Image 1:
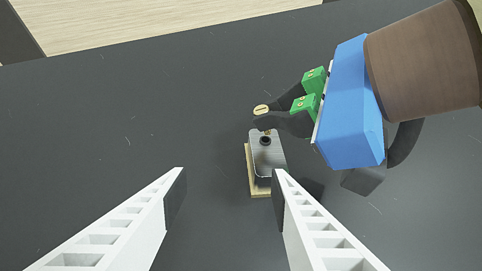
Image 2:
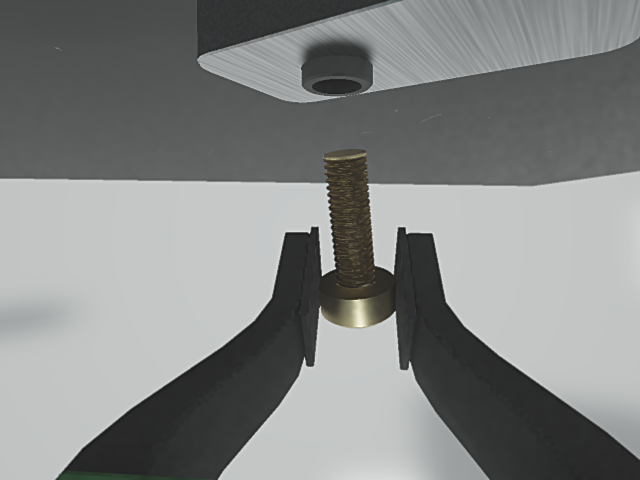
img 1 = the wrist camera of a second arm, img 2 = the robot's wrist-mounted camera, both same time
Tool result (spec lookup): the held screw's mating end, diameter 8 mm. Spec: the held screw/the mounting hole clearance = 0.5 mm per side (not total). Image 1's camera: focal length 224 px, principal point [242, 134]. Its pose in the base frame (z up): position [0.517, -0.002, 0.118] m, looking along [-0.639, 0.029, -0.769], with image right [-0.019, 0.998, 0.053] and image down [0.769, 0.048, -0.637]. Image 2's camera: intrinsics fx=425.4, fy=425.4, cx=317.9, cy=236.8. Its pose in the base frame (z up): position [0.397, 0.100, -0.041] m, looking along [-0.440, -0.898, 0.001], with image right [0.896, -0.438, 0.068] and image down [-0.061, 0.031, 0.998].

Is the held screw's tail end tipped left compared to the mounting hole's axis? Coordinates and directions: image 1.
Yes

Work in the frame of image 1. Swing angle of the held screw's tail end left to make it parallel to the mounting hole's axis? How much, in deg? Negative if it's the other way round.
-19

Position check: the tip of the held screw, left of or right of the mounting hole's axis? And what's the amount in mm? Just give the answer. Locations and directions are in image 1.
Right, 1 mm

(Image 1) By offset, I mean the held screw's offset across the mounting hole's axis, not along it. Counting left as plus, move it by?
1 mm

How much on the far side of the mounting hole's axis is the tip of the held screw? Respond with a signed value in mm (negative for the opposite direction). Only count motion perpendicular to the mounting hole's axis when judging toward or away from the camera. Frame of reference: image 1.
-2

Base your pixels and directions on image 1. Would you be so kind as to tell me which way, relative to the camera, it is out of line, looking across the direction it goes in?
Toward the camera
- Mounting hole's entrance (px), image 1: [265, 139]
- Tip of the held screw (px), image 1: [267, 133]
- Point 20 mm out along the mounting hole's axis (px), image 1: [267, 125]
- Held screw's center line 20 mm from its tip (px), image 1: [263, 118]
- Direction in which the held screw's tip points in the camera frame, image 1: [0.28, 0.70, 0.66]
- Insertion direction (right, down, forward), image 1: [-0.05, 0.70, 0.71]
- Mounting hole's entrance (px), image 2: [336, 86]
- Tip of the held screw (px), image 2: [344, 152]
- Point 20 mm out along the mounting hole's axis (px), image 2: [336, 199]
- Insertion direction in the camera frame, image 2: [0.00, -1.00, -0.05]
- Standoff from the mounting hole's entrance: 12 mm
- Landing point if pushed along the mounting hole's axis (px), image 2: [345, 84]
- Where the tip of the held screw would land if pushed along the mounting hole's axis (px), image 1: [266, 140]
